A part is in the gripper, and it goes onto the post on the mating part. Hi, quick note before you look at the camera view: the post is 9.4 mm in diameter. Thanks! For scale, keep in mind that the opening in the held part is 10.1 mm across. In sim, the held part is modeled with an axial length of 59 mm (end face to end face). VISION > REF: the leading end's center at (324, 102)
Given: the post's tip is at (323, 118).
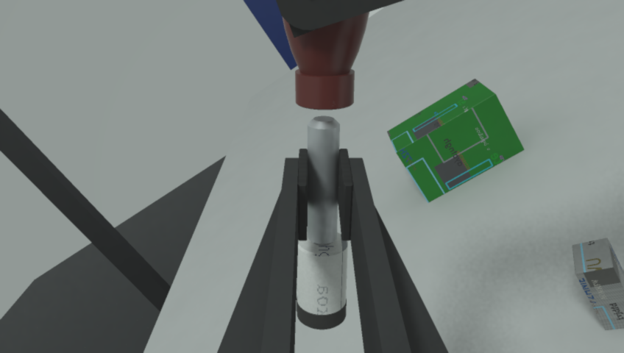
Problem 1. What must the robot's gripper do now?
It's lined up and straight, so slide it straight on.
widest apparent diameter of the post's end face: 21 px
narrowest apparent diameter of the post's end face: 6 px
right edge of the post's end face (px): (334, 118)
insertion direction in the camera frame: [0.00, 0.92, 0.39]
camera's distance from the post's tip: 14.1 cm
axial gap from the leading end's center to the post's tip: 5 mm
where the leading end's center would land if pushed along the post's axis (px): (324, 118)
